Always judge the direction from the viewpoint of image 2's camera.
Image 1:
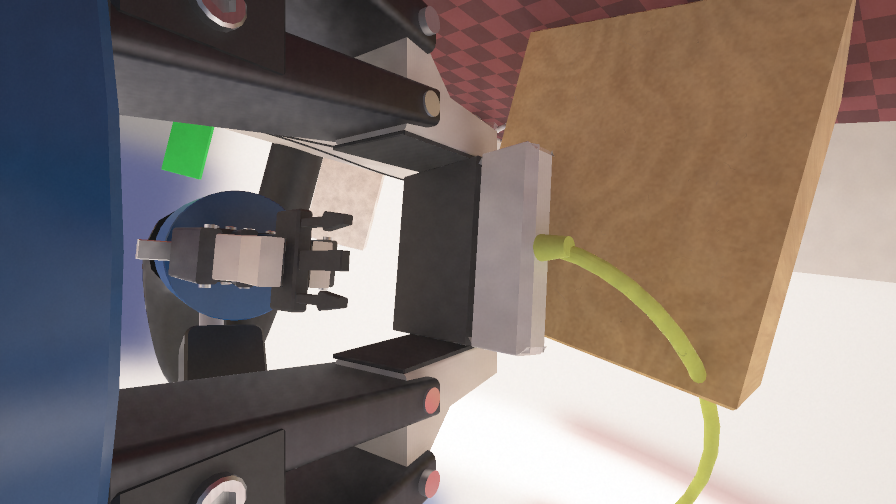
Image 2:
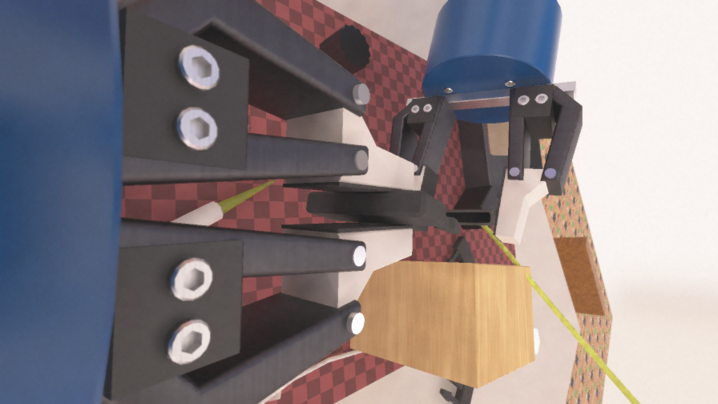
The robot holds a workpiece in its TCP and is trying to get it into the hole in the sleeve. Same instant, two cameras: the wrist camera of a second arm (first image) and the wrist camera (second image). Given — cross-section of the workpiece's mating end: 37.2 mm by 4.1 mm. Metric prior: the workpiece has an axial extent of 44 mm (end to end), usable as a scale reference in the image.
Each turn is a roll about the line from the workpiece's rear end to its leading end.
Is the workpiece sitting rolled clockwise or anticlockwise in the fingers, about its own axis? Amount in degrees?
0.0°
